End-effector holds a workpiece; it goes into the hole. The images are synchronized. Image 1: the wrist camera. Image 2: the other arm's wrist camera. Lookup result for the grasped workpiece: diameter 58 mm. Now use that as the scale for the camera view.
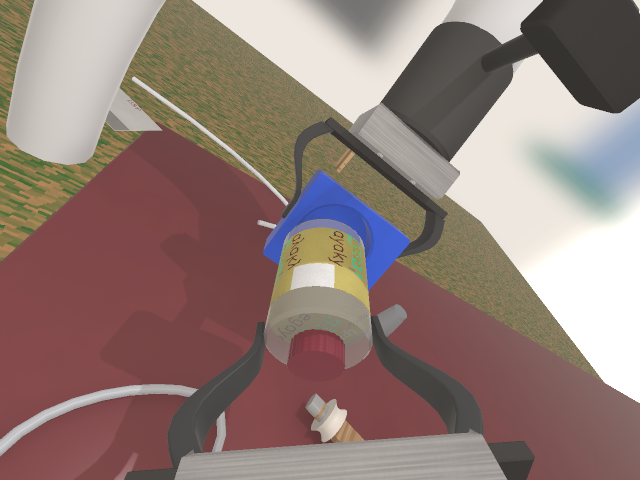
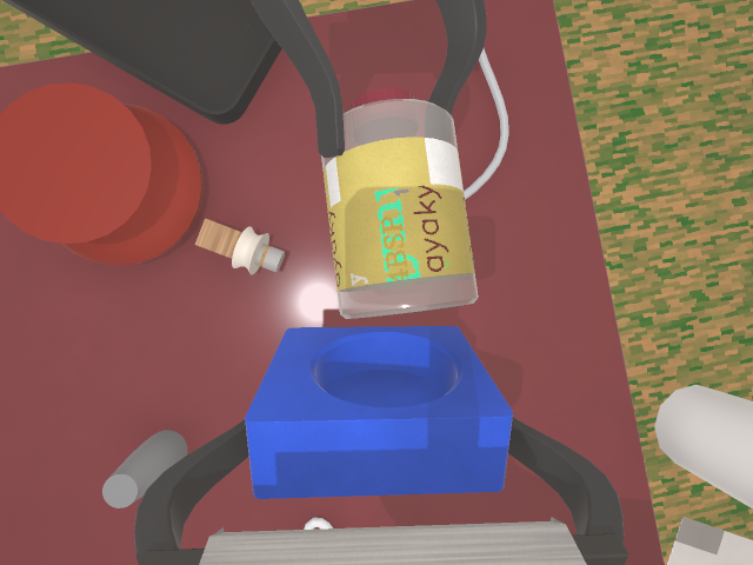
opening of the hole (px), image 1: [333, 244]
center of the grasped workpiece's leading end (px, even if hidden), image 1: [323, 250]
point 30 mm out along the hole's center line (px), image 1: [337, 258]
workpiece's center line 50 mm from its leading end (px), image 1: [320, 305]
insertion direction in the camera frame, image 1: [-0.07, -0.32, 0.94]
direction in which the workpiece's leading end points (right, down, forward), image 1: [0.05, -0.62, 0.78]
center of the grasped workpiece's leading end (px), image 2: [408, 310]
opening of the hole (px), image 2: [385, 362]
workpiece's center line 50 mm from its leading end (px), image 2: [393, 195]
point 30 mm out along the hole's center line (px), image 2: [386, 296]
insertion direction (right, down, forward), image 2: [-0.01, 0.96, 0.28]
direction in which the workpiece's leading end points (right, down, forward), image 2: [0.12, 0.99, -0.06]
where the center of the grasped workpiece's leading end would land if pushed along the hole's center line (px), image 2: [407, 358]
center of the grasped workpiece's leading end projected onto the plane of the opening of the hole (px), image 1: [321, 240]
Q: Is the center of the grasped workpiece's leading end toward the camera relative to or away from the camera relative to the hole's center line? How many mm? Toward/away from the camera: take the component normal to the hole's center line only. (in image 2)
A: away, 4.0 mm
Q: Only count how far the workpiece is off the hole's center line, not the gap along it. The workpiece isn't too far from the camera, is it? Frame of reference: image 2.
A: Yes, it is.
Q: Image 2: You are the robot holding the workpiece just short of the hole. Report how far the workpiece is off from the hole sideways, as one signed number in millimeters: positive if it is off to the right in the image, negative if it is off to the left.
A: +9.2 mm
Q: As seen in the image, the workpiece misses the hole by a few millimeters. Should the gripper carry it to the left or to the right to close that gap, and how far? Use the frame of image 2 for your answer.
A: To the left, 9.2 mm
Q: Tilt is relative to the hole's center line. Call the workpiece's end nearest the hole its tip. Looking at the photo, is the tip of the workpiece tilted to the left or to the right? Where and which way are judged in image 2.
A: To the right.
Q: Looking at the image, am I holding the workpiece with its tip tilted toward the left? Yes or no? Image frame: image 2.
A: No
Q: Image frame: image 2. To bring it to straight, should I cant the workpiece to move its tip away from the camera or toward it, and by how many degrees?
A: Tip away from the camera, 19°
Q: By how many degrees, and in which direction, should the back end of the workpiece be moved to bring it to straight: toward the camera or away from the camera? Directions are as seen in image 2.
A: 19°, toward the camera
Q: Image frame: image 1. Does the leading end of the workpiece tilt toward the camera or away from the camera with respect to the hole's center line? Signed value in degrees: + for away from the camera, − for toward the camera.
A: -18
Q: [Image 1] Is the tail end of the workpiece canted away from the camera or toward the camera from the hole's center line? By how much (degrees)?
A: away, 18°
